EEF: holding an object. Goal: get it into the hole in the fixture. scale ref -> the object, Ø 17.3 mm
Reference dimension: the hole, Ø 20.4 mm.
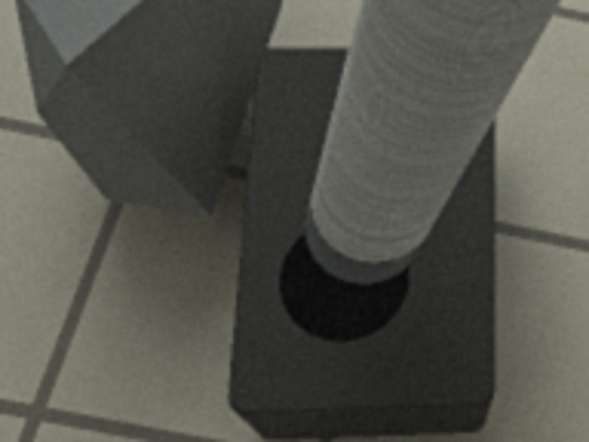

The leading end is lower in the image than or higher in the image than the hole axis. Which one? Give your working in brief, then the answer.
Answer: Leading end at [364, 228], hole at [345, 277]
Gap along the axis ≈ 16.8 mm
Pushed straight in, it lands at [369, 256]
Its miss has a component of 22.3 px up in the image
Scale that way ≈ 6.13 px/mm
Offset = 22.3 / 6.13 = 3.6 mm
Final answer: Higher
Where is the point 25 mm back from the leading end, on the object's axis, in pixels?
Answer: [386, 175]
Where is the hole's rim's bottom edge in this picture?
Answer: [338, 341]
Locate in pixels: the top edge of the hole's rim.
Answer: [352, 216]
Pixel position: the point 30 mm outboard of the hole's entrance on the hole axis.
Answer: [331, 226]
